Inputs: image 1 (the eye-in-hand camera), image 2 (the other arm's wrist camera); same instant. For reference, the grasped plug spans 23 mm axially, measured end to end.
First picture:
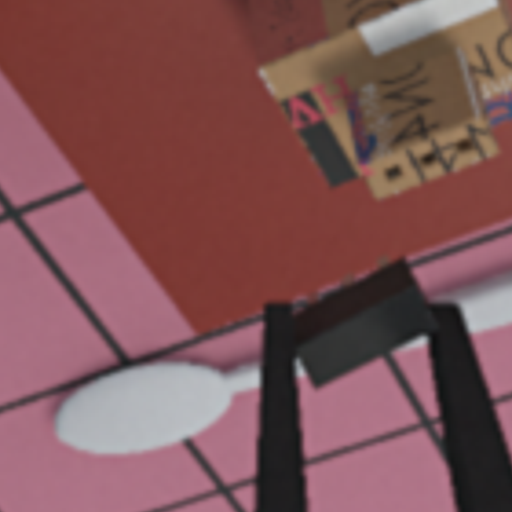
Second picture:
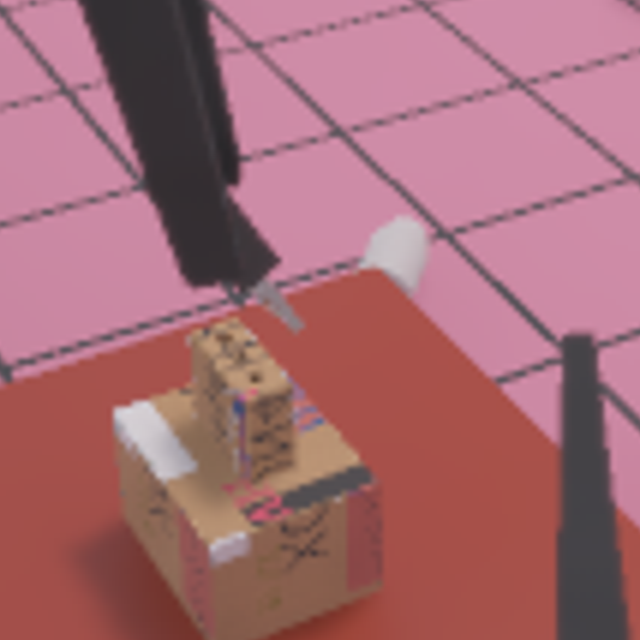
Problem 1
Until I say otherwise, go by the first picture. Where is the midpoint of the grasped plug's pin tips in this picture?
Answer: (349, 280)

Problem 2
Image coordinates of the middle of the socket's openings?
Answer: (428, 160)

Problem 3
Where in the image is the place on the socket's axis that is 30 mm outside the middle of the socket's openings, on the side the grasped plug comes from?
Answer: (468, 325)

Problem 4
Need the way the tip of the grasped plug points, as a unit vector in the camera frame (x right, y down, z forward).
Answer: [0.01, -0.26, 0.96]

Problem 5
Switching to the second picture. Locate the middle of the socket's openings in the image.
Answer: (240, 356)

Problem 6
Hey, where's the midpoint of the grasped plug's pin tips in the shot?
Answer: (280, 313)

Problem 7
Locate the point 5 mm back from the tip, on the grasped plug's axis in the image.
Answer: (260, 287)

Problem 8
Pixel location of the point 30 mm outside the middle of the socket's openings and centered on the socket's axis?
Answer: (229, 170)

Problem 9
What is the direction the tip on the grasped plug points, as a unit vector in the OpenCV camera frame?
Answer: [0.46, 0.68, 0.57]

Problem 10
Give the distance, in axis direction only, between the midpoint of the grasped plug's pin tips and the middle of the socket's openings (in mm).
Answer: 15.9 mm

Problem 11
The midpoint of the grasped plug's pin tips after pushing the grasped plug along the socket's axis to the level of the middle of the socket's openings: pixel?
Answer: (284, 410)

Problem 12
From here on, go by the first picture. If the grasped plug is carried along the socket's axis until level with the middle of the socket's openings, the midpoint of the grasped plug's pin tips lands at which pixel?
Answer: (334, 196)

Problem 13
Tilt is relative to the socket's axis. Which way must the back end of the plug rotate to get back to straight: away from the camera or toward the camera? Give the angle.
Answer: Away from the camera, 29°

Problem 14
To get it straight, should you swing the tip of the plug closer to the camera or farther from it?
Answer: closer

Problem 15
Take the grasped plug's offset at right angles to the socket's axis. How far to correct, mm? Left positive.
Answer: -13.3 mm

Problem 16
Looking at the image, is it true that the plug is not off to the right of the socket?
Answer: Yes

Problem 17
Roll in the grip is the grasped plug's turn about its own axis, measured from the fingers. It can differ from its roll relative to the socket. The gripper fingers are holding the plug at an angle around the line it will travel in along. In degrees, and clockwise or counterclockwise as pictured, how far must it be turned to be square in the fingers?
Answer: 29 degrees, clockwise

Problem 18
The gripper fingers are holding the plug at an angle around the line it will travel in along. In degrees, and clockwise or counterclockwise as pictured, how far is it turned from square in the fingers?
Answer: 29 degrees, counterclockwise

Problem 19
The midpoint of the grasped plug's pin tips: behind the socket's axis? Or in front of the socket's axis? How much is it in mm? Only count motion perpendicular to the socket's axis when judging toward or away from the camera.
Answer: Behind, 3.0 mm

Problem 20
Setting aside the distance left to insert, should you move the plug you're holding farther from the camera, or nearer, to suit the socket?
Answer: Nearer

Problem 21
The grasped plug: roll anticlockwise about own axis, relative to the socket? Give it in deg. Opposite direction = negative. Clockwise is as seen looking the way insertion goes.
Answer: +2

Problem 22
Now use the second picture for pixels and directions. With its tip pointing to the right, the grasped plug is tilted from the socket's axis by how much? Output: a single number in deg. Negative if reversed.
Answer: +29

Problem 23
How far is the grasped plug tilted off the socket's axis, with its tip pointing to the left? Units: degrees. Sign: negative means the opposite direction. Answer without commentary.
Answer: -29
